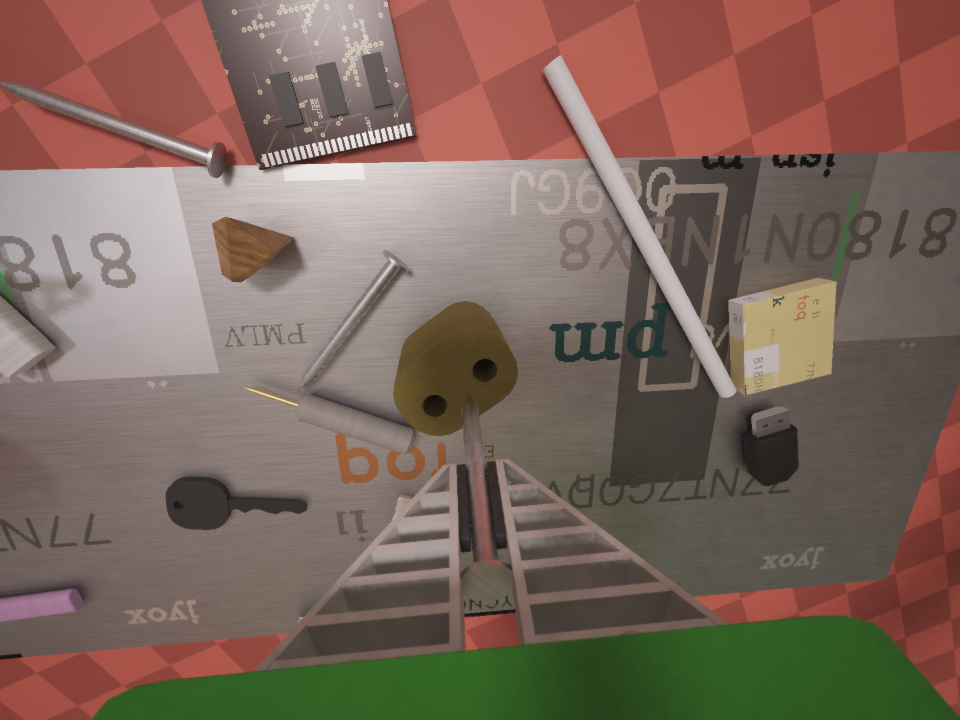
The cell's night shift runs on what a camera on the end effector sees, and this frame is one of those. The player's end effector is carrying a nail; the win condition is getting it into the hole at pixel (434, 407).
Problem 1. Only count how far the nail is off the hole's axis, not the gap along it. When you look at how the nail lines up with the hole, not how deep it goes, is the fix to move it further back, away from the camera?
Yes

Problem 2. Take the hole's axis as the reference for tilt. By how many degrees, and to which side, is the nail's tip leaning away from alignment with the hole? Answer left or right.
1.5 degrees, right

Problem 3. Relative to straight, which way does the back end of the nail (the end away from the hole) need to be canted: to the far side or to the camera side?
Camera side

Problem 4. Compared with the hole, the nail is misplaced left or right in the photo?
Right

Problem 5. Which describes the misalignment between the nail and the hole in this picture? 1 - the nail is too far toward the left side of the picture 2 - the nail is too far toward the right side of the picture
2
